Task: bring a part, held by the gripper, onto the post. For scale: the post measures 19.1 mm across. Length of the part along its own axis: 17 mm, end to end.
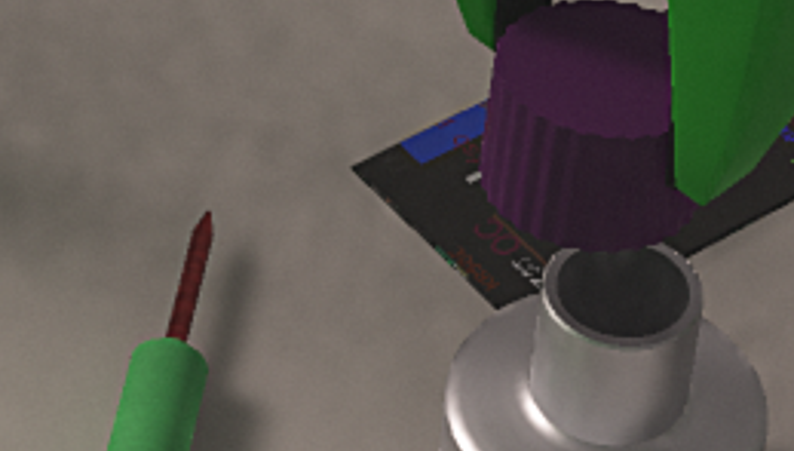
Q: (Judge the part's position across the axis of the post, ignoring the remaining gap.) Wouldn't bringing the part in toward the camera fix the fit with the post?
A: Yes

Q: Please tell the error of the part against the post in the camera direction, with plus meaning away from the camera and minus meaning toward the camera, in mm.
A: +4.5 mm

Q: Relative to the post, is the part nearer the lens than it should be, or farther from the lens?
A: Farther

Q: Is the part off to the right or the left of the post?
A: It's off to the left.

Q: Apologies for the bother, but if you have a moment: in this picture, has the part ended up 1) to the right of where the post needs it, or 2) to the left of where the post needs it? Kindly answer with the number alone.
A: 2

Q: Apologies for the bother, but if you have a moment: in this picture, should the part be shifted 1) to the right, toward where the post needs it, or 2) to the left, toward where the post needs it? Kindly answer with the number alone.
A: 1

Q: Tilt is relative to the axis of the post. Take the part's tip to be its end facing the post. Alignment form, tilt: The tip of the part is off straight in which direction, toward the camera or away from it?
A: The tip is off straight by 6° toward the camera.
